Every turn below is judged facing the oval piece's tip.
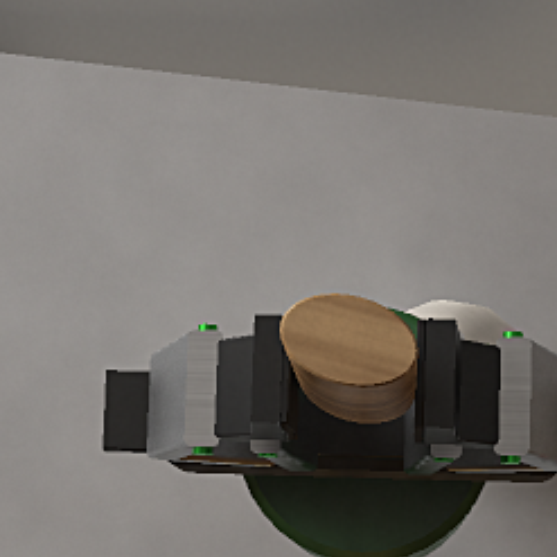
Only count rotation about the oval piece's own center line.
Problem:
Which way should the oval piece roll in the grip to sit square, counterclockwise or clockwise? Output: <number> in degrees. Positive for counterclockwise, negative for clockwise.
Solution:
14
